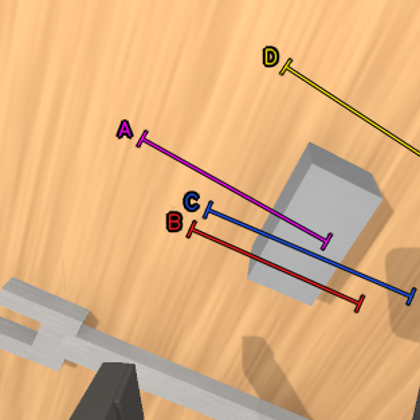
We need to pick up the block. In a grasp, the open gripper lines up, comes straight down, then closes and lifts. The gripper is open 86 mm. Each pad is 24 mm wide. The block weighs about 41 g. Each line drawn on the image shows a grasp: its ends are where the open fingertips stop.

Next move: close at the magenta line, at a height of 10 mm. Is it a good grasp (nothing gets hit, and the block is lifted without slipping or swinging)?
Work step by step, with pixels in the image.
Open fingertips: [142, 138] and [326, 241]
Way in: a finger hits the block at [347, 240].
Answer: No
